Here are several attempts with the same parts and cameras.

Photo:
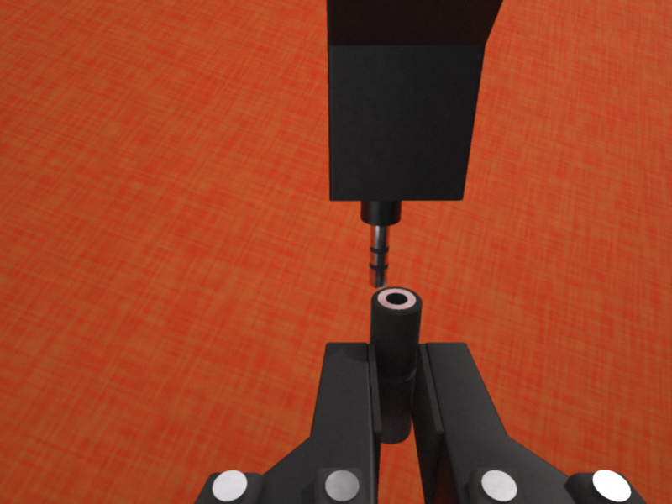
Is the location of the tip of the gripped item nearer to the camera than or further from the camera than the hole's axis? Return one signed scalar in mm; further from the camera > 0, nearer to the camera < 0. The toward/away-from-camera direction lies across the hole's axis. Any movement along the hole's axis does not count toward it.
0
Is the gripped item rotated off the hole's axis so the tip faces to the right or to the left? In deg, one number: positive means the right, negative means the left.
0.0
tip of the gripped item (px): [377, 285]
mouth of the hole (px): [396, 298]
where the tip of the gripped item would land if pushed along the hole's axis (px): [377, 296]
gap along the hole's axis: 3 mm

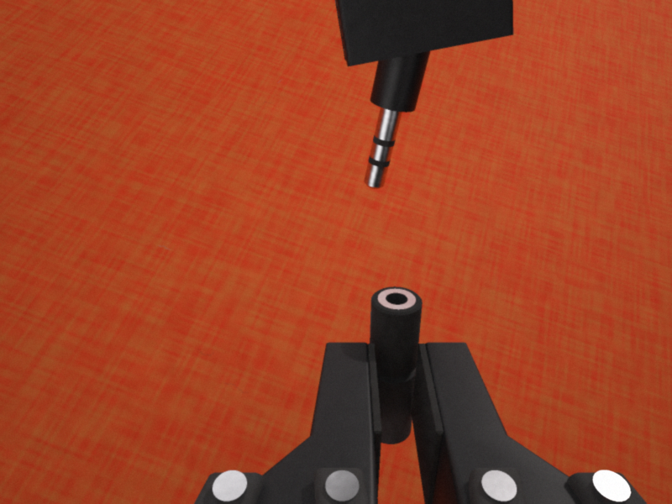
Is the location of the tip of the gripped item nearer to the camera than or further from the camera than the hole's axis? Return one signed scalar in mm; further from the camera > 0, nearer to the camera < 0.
-1
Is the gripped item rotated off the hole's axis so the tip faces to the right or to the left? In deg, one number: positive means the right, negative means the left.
-10.8
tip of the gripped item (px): [373, 185]
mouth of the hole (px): [396, 298]
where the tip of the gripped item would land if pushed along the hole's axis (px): [369, 300]
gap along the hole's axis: 23 mm

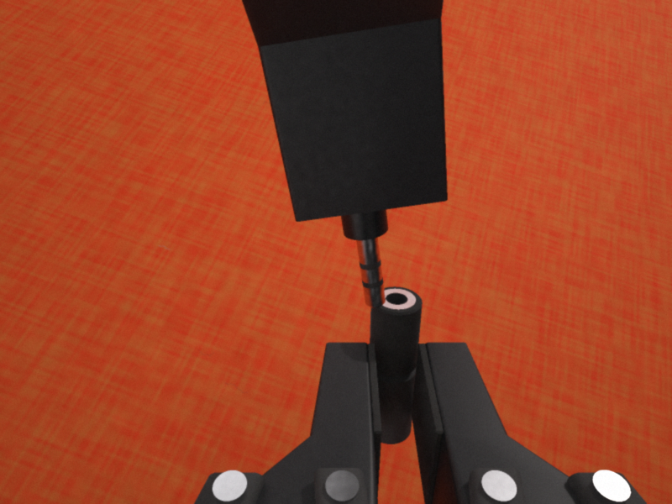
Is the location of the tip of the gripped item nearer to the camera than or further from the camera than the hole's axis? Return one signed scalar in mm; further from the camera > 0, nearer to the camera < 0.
-9
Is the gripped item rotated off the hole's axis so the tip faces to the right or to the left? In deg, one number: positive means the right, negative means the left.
+8.3
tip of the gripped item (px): [375, 304]
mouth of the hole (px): [396, 298]
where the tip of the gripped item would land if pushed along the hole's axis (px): [374, 326]
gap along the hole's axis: 5 mm

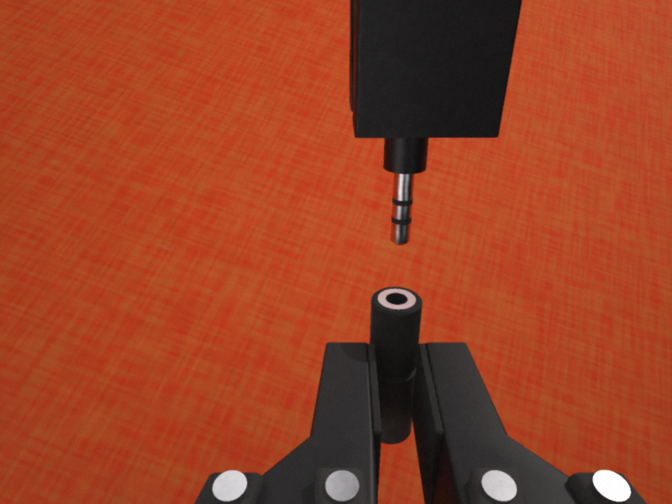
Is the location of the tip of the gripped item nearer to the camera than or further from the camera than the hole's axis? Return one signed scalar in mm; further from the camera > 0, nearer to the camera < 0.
0
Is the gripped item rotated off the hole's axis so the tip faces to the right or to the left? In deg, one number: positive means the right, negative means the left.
0.0
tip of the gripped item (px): [400, 242]
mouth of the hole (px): [396, 298]
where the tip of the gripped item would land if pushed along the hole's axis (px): [396, 298]
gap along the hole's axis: 12 mm

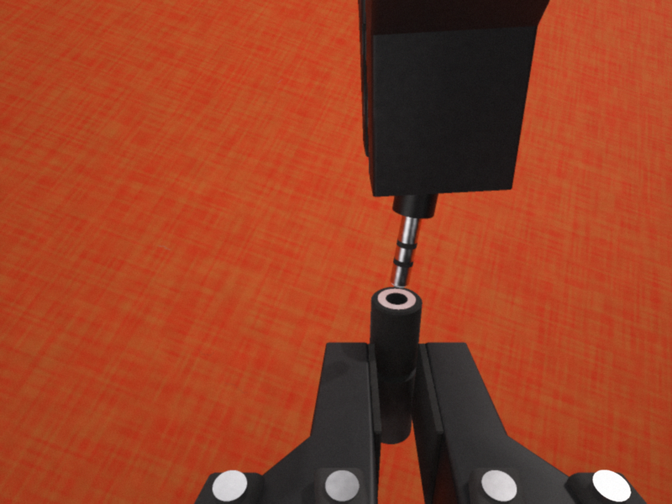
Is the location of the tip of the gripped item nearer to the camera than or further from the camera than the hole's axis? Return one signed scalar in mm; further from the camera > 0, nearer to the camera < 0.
-3
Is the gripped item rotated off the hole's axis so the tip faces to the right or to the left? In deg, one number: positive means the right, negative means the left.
-6.6
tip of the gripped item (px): [399, 284]
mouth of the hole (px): [396, 298]
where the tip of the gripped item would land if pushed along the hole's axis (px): [397, 308]
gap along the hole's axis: 5 mm

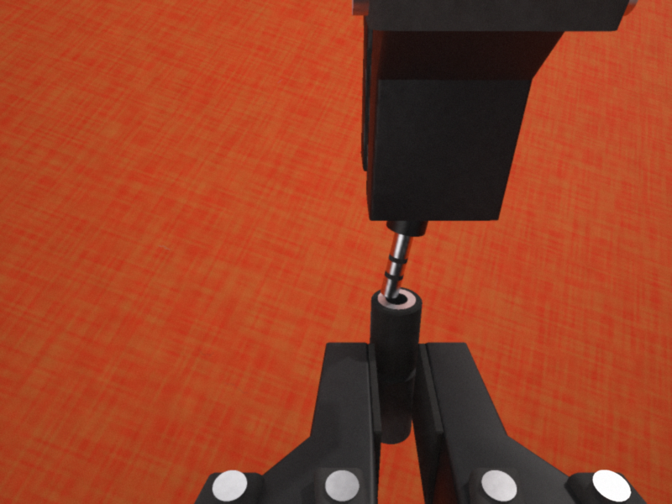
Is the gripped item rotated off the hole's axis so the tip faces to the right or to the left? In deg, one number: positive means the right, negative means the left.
-9.8
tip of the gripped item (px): [388, 295]
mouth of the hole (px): [396, 298]
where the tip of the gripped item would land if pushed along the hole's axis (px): [388, 298]
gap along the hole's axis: 1 mm
